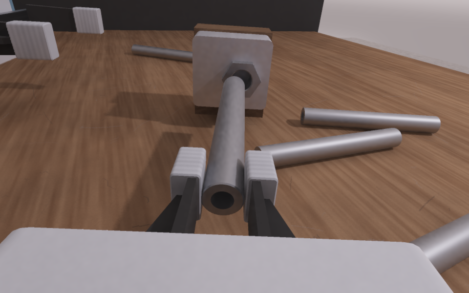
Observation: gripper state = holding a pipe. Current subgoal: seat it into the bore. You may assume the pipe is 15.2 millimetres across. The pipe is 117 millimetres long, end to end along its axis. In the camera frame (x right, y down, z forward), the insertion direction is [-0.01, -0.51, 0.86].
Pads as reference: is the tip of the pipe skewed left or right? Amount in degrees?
2° right
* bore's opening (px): [241, 80]
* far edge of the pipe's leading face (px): [234, 97]
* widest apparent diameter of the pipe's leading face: 22 px
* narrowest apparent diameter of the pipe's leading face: 21 px
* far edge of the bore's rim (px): [241, 90]
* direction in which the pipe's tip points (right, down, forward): [0.03, -0.52, 0.85]
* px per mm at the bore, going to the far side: 1.3
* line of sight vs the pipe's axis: 19°
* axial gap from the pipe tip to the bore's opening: 12 mm
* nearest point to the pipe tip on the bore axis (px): [241, 86]
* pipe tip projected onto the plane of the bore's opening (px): [234, 81]
